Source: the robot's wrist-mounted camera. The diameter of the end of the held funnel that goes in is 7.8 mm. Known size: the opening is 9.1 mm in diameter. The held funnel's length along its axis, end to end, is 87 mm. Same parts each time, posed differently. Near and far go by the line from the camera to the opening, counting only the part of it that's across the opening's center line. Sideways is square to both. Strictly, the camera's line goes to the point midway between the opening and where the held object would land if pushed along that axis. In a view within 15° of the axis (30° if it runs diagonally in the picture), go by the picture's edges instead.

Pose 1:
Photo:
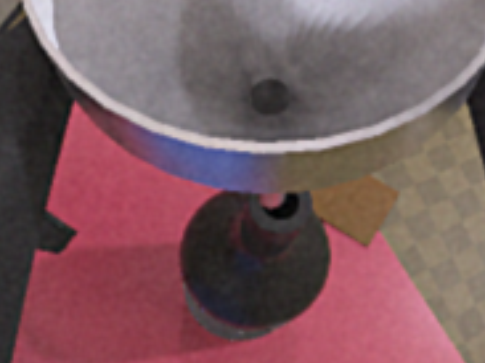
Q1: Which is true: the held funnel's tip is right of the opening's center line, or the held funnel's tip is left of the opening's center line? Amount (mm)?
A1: Left, 2.9 mm
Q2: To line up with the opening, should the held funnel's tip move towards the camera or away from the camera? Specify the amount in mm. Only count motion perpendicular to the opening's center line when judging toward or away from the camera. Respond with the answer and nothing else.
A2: Away, 2.8 mm
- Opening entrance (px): (280, 202)
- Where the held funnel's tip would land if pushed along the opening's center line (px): (264, 207)

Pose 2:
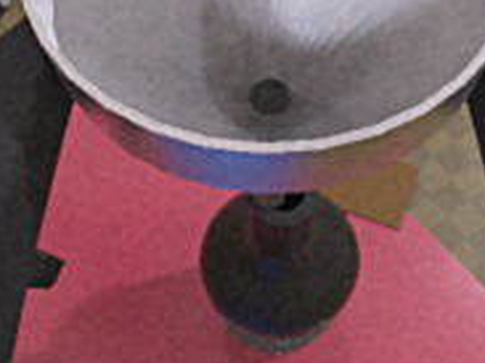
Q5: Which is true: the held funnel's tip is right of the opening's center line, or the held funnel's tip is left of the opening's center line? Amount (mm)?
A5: Left, 3.0 mm
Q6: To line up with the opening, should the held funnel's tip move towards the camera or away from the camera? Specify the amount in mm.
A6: Away, 0.6 mm
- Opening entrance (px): (284, 192)
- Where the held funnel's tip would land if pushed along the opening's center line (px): (270, 194)

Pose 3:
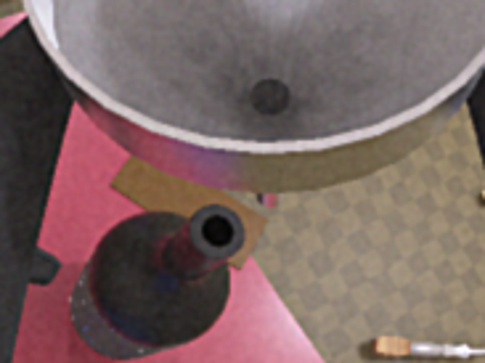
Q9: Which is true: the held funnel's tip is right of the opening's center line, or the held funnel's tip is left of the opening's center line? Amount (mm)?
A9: Right, 1.6 mm
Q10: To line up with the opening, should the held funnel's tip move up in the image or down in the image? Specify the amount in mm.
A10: Up, 0.3 mm
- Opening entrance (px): (217, 231)
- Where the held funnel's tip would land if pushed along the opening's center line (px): (223, 232)

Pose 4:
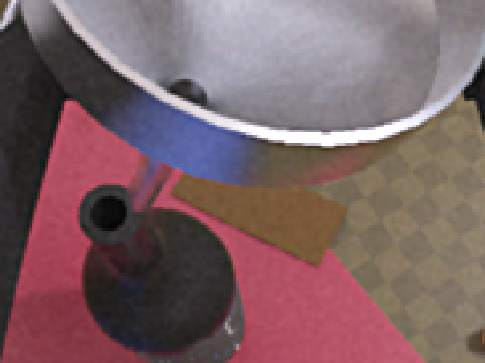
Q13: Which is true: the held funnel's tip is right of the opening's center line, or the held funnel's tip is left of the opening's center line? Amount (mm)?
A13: Right, 7.7 mm
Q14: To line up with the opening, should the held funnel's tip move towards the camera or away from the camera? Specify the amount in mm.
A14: Away, 5.7 mm
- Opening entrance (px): (108, 213)
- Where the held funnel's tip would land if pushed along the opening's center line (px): (149, 216)
